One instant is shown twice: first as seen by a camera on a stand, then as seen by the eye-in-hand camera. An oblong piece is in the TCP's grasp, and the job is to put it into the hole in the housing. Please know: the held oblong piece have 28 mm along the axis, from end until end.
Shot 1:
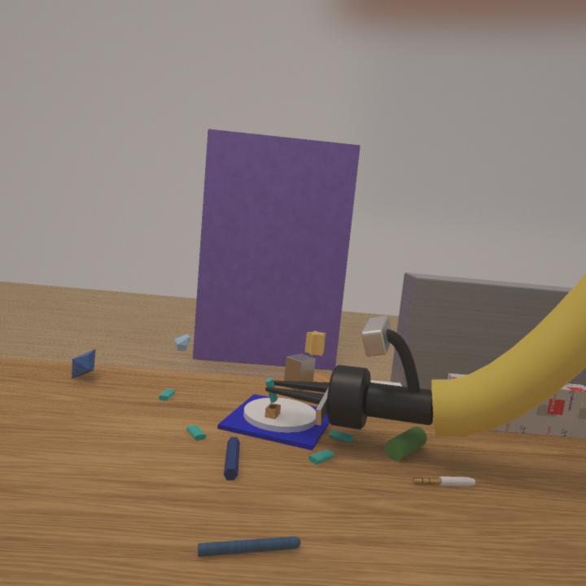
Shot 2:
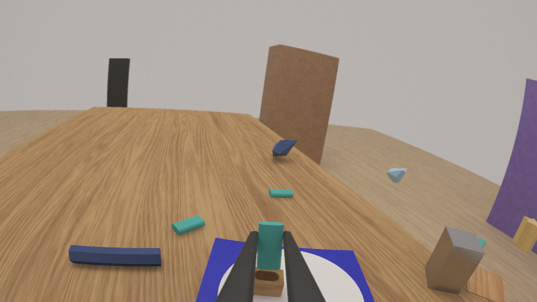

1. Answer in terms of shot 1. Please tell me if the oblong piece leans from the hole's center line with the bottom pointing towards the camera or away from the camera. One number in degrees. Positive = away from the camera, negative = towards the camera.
-1
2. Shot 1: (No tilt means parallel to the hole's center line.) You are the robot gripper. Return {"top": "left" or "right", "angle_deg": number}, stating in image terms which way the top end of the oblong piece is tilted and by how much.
{"top": "left", "angle_deg": 19}
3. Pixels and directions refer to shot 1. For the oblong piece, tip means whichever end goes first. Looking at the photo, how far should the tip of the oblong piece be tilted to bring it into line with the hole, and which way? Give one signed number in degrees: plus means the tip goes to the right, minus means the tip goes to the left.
-19°
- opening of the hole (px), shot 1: (273, 406)
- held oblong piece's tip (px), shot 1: (274, 400)
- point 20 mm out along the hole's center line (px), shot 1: (274, 391)
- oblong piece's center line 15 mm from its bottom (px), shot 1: (271, 389)
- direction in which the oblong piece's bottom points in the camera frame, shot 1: [0.23, 0.96, 0.13]
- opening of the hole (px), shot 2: (266, 275)
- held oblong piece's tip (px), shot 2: (268, 267)
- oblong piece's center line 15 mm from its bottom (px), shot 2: (270, 244)
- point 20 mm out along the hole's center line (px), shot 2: (271, 251)
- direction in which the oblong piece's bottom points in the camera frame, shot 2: [-0.06, 1.00, -0.03]
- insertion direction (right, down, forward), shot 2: [-0.14, 0.95, 0.29]
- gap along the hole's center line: 7.7 mm
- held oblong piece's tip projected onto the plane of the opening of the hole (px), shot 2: (266, 276)
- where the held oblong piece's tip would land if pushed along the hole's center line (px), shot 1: (273, 406)
